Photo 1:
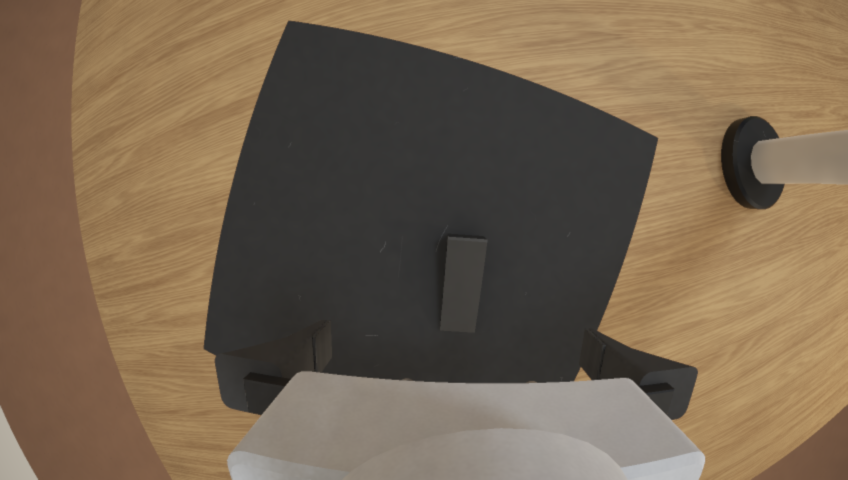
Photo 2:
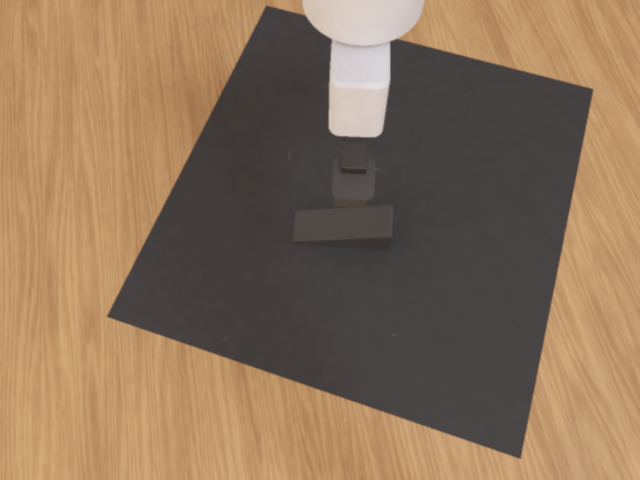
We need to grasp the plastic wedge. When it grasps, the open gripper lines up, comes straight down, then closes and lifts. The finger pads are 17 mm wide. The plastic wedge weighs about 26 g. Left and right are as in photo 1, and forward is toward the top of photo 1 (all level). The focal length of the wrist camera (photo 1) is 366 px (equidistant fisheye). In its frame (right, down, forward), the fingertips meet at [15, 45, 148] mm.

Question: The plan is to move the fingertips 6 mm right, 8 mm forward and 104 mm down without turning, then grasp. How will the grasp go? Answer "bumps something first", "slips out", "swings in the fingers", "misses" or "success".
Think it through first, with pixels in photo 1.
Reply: Open fingertips: [382, 273] and [538, 278]
Their height above the table: 28 mm
Way in: clear.
Between the pads: nothing. They close 9 mm short of it.
Answer: misses
